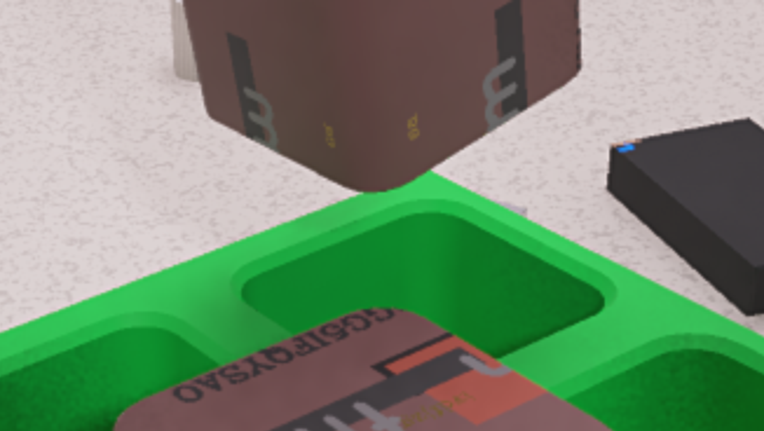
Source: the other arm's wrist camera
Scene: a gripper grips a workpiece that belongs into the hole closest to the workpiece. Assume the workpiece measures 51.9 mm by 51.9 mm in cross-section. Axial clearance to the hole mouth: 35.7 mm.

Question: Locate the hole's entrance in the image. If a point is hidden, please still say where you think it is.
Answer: (419, 285)
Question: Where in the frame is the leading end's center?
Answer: (388, 87)
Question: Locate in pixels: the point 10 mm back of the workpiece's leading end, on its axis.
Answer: (382, 36)
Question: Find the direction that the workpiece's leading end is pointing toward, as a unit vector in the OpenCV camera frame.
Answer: [0.21, 0.70, 0.68]
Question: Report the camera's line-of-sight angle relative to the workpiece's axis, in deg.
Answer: 60.0
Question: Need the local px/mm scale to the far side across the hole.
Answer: 2.7
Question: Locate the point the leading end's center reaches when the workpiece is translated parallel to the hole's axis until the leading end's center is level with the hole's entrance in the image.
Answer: (386, 266)
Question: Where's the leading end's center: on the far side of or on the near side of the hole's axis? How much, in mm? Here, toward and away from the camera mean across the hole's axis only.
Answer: 7 mm to the far side
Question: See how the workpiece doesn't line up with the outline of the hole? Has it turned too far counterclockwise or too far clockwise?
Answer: counterclockwise
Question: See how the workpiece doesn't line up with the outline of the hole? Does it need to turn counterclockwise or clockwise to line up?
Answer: clockwise
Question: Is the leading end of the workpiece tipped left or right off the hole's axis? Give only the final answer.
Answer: Right
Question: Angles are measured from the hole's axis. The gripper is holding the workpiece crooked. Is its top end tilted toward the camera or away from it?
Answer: toward
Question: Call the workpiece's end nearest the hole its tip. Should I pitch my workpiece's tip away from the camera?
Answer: No.
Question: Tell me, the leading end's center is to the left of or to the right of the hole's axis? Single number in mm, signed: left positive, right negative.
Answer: 6
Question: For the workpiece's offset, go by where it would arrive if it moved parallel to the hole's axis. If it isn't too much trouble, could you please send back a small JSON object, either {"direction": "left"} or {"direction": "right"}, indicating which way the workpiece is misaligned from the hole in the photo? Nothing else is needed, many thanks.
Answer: {"direction": "left"}
